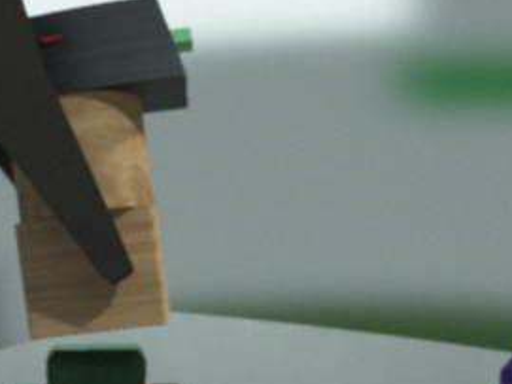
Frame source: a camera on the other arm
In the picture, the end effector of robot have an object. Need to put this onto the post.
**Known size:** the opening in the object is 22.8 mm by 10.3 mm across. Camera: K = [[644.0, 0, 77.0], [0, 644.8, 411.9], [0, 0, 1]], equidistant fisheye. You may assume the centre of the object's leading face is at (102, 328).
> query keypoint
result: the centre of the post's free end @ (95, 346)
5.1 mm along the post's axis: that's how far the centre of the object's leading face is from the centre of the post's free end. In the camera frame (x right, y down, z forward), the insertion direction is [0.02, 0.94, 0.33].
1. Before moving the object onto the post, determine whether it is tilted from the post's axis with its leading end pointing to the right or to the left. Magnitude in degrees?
right, 6°

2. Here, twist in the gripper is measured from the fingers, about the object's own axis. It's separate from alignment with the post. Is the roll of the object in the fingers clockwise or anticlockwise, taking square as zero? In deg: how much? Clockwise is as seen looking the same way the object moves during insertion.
clockwise, 21°

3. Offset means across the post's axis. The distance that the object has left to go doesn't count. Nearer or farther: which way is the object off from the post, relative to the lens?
Nearer

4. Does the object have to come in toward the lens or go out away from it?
out

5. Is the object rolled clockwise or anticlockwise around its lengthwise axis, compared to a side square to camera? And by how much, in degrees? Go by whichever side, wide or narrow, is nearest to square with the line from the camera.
clockwise, 9°

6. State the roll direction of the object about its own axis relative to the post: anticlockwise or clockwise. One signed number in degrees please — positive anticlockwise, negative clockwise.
-8

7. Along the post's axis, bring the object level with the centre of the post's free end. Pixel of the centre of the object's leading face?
(103, 351)

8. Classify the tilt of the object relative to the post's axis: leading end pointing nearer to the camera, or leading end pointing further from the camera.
nearer

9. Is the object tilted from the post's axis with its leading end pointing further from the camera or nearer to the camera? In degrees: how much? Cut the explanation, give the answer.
nearer, 7°

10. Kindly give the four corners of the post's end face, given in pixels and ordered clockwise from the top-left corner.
(56, 344), (135, 343), (136, 348), (55, 350)

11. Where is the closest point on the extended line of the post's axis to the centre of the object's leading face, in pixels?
(95, 324)

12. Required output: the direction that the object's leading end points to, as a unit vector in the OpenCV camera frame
[0.13, 0.97, 0.21]

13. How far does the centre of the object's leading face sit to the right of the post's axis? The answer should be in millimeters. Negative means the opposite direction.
2
